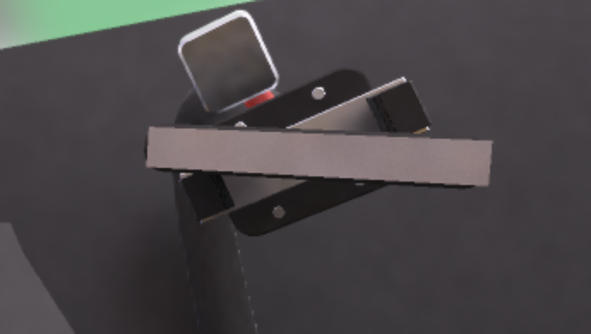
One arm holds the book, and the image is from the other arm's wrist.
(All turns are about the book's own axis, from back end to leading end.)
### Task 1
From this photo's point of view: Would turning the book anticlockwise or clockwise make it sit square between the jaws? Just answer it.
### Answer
Anticlockwise
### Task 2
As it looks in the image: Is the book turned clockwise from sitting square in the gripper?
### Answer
Yes
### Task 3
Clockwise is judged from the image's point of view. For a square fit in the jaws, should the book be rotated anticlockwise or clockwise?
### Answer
Anticlockwise
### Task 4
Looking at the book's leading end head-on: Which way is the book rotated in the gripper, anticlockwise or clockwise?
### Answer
Clockwise
